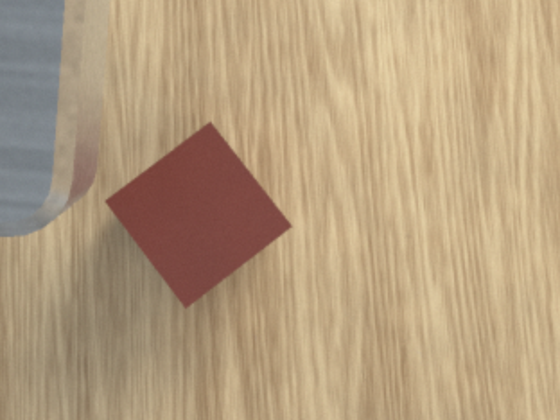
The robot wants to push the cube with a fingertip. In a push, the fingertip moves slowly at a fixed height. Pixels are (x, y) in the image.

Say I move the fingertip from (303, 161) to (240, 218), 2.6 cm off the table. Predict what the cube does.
It slides, and turns clockwise by about 15° (seen from above).
